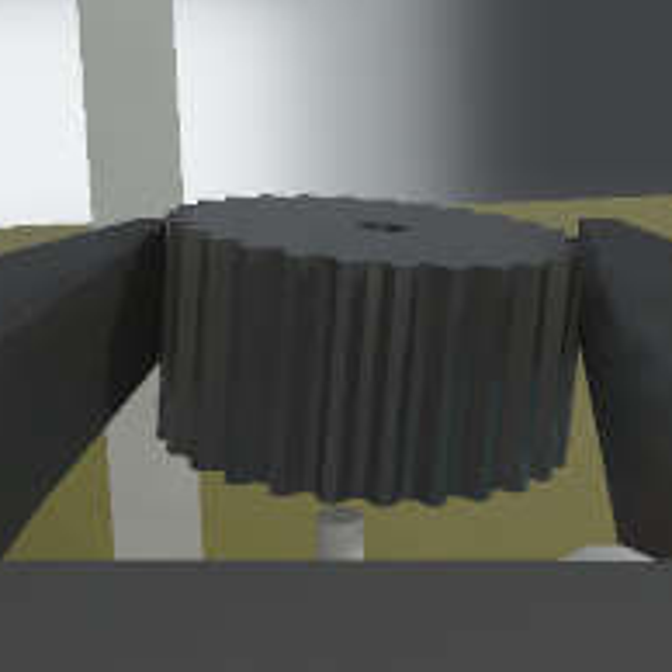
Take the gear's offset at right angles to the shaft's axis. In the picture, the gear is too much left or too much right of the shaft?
Too much right

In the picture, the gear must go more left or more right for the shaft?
More left

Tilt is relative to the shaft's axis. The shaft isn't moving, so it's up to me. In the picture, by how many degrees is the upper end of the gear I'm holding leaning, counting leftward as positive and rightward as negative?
-6°

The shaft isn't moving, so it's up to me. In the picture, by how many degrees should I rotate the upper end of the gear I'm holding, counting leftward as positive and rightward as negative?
6°
